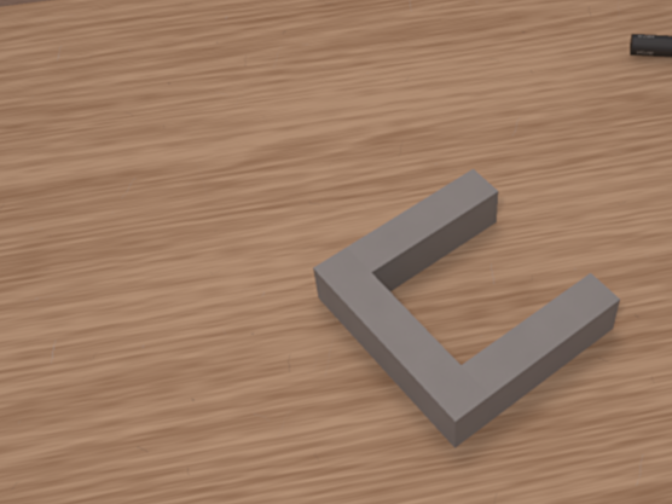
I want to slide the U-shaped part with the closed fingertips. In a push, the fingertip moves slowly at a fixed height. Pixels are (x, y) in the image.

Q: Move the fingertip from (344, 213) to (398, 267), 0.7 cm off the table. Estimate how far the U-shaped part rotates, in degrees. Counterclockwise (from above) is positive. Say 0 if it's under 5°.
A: 0
